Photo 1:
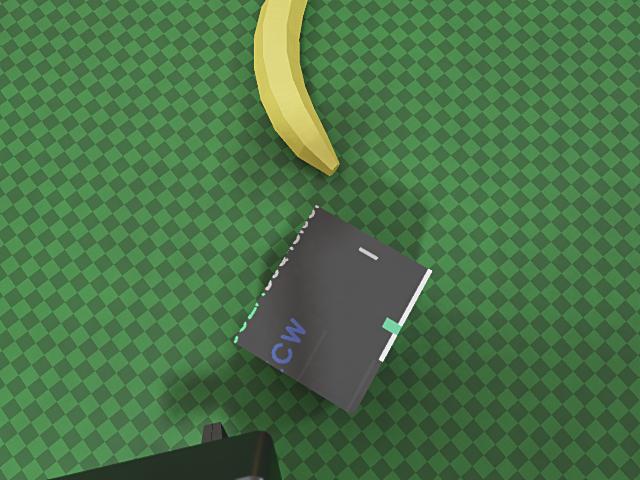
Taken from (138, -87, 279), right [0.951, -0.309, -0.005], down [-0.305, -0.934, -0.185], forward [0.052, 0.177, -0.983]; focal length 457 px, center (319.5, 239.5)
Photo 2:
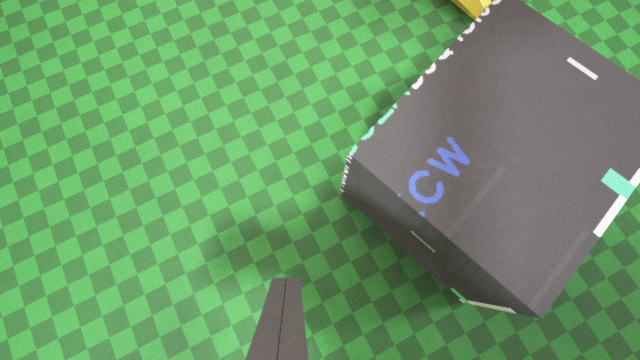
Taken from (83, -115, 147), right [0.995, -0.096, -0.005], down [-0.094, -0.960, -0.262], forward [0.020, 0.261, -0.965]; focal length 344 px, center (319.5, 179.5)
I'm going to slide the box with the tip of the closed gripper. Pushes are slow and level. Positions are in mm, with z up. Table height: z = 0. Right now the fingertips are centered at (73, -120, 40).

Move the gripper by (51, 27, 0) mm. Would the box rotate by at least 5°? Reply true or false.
false
